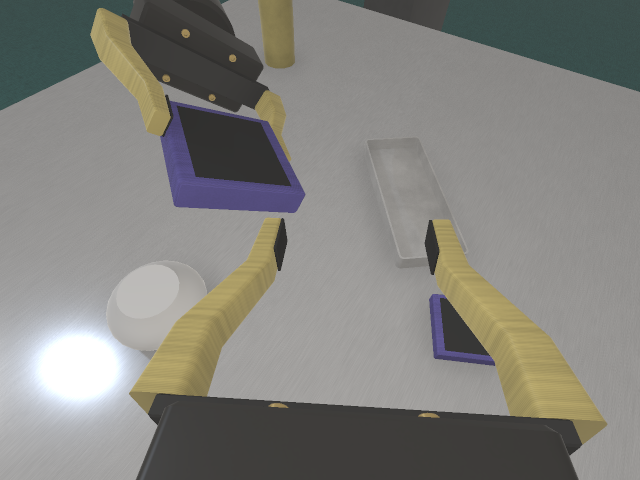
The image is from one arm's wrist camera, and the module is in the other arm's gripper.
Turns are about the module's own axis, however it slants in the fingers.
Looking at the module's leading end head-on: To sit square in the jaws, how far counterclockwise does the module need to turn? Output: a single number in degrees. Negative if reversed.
-11.7
